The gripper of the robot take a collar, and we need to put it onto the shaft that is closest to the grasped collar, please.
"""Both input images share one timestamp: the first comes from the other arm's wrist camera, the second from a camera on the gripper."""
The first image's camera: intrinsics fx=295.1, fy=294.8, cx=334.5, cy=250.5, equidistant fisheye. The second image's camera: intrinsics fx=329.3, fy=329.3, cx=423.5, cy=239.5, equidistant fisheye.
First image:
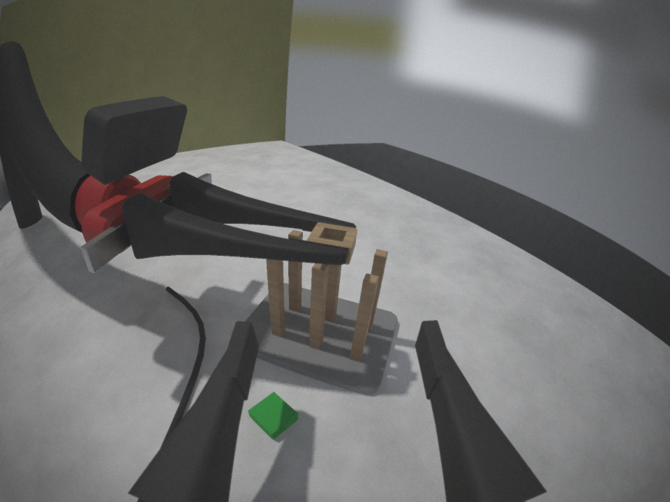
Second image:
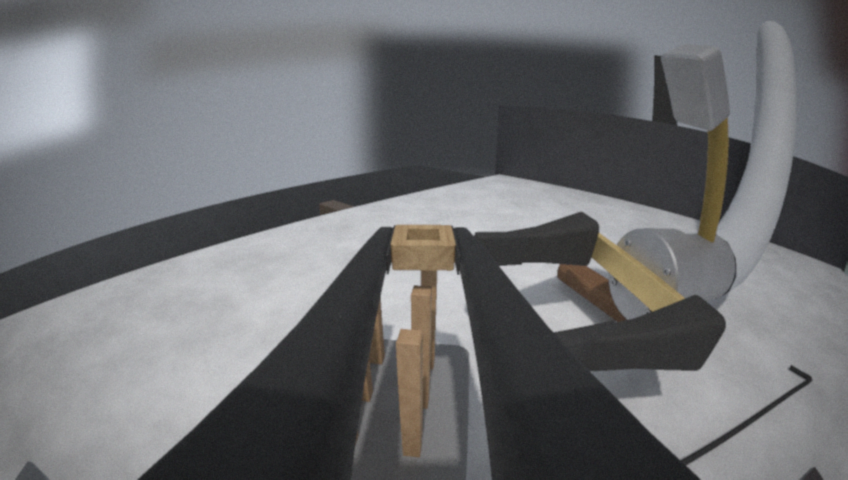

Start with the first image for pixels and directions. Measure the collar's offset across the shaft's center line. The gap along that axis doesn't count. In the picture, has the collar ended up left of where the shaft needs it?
No

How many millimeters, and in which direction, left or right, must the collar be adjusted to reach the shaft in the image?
5 mm, left

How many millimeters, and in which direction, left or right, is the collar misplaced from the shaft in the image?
5 mm, right

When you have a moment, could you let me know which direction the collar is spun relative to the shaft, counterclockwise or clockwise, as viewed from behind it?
Counterclockwise

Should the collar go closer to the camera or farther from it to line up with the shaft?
Farther

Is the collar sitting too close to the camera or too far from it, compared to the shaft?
Too close

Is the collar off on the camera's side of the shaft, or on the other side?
the camera's side
